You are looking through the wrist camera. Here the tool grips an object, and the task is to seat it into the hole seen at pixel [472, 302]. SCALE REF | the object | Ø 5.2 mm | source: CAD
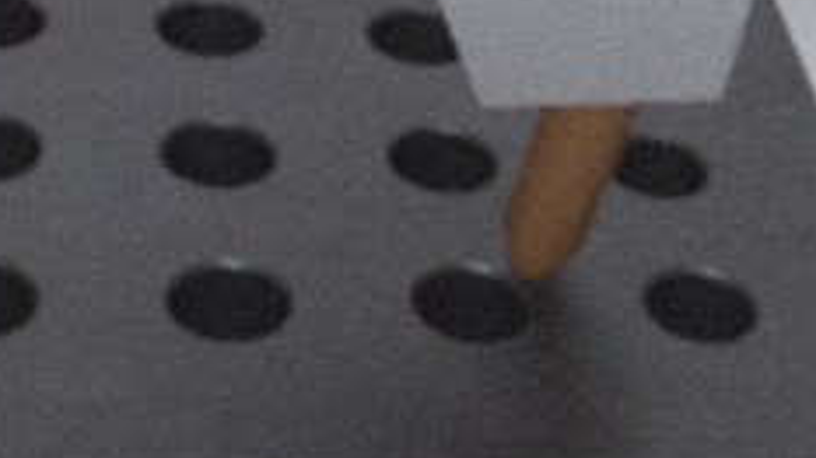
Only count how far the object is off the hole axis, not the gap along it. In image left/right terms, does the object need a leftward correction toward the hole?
Yes
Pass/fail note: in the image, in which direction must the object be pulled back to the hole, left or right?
Left
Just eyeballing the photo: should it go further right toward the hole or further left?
It should go further left.
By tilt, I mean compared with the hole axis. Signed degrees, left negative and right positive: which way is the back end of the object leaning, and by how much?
+8°
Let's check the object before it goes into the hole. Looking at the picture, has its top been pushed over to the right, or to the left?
Right
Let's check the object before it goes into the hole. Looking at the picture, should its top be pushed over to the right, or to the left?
Left
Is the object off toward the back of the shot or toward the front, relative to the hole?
Toward the back
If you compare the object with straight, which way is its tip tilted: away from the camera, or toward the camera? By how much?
Away from the camera, 5 degrees
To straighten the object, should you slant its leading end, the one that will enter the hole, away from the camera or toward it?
toward
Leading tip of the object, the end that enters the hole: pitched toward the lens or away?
Away
